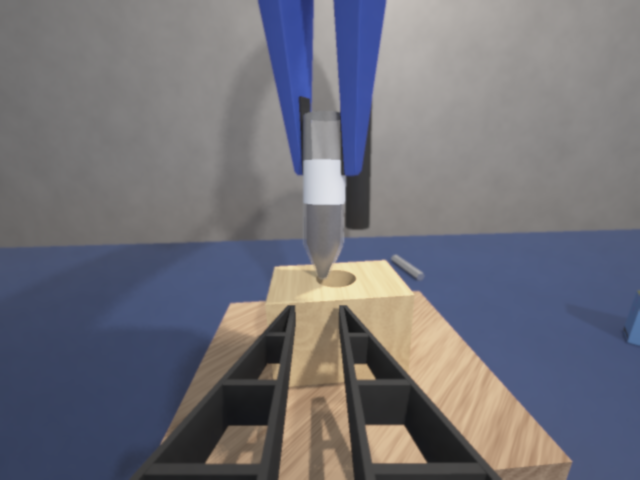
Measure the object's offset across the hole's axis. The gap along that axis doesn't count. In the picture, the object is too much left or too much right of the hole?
Too much left
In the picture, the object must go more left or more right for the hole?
More right
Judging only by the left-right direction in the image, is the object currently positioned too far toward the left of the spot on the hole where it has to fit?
Yes
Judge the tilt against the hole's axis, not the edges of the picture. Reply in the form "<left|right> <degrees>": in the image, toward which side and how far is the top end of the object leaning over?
right 2.7
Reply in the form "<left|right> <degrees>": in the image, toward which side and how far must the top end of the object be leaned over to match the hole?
left 2.7
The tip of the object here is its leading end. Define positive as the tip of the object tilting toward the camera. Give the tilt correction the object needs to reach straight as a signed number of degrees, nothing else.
-3.9
